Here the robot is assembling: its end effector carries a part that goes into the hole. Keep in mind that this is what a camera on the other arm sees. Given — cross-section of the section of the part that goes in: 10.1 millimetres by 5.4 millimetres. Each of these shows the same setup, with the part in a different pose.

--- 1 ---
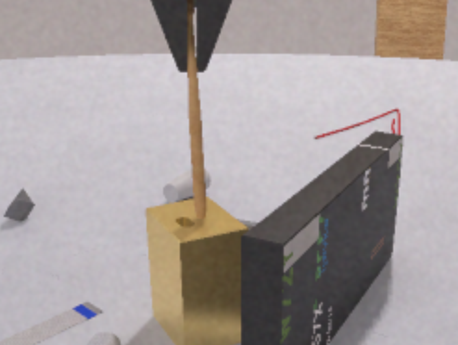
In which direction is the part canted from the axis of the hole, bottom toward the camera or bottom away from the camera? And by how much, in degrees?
toward, 12°
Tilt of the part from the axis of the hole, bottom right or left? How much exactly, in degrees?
right, 2°
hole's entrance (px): [184, 222]

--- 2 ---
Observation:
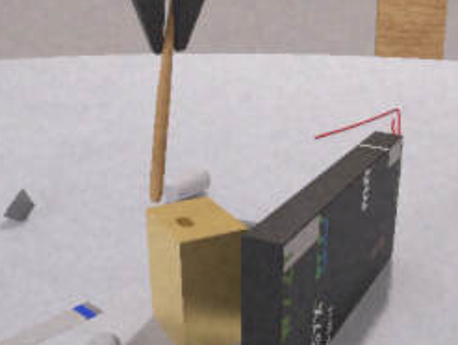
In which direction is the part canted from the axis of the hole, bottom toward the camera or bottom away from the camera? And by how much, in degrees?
toward, 17°
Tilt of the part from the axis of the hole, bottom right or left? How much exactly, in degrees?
left, 7°
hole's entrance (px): [184, 222]

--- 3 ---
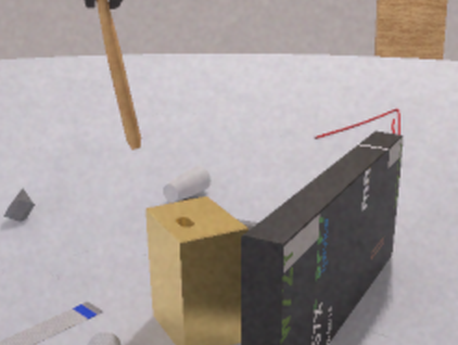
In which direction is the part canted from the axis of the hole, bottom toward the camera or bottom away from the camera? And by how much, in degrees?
toward, 13°
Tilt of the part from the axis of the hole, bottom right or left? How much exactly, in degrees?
right, 11°
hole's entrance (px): [184, 222]

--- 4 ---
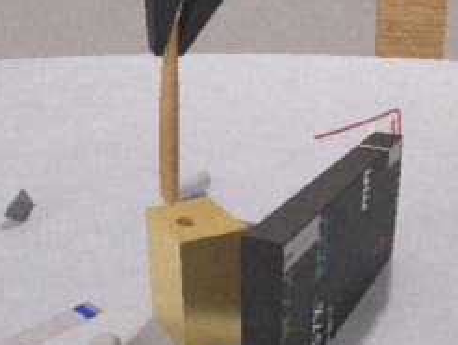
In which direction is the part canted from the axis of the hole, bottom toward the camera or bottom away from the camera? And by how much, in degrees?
away, 7°
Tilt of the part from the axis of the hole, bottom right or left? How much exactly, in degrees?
left, 2°
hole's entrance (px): [184, 222]
